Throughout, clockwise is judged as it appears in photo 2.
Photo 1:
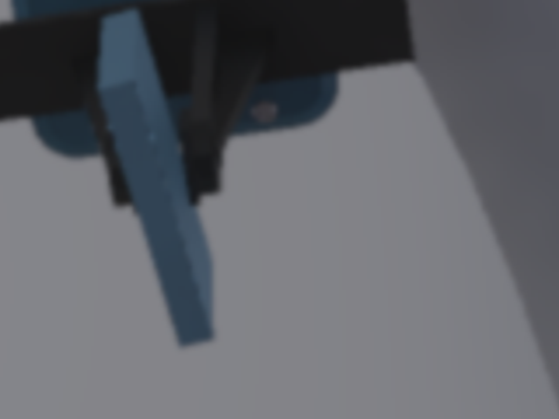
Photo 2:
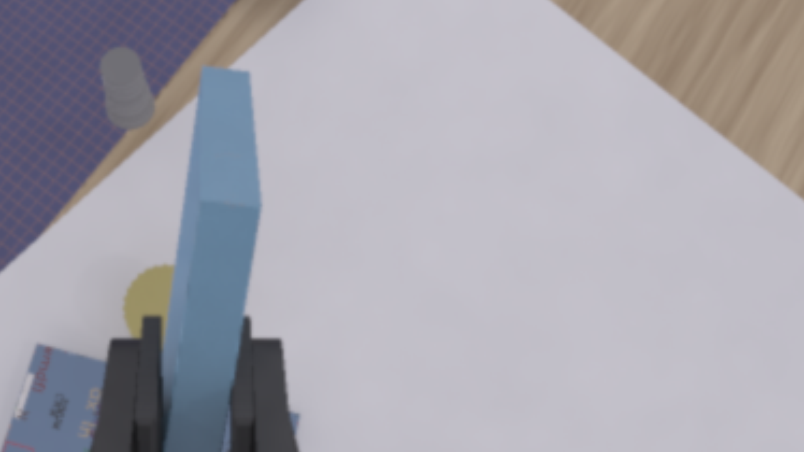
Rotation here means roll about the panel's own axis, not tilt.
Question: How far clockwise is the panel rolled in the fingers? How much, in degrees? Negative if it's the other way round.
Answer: +7
